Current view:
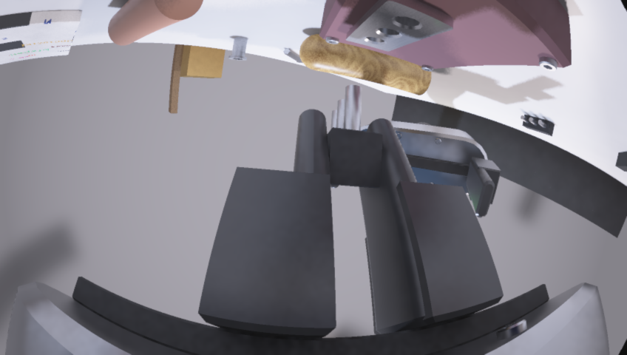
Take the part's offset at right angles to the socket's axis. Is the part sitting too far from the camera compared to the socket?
Yes
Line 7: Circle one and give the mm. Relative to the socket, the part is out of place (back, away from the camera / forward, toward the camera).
Back, away from the camera, 7 mm
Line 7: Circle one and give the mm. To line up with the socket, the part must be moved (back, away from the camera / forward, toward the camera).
Forward, toward the camera, 7 mm
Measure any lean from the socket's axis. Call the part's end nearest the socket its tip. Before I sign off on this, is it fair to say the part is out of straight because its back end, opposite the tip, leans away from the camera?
No
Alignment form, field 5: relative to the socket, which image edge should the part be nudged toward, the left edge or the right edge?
Right edge
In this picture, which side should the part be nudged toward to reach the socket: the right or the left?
It should be nudged toward the right.
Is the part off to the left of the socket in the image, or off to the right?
It's off to the left.
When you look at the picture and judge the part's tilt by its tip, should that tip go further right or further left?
The tip should go further right.
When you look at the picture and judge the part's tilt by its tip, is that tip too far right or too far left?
The tip is too far left.
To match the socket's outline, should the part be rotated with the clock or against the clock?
with
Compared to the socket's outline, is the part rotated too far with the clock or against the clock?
against
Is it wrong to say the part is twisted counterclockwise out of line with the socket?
No
